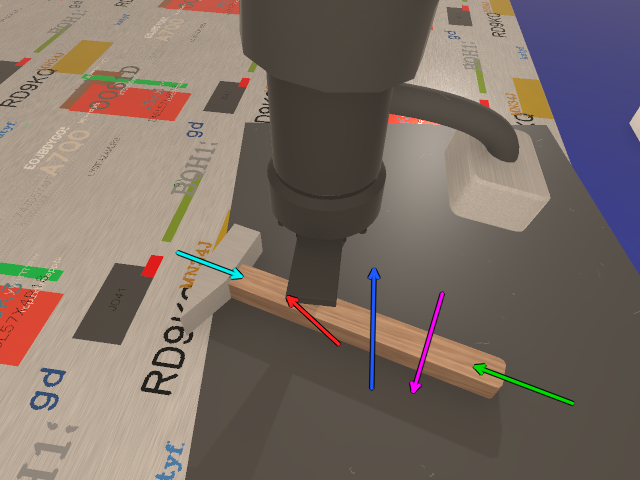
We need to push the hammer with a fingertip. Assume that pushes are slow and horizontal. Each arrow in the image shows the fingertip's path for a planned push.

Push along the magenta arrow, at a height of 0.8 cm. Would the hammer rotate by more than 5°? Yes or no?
Yes

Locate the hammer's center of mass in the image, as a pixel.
(240, 276)
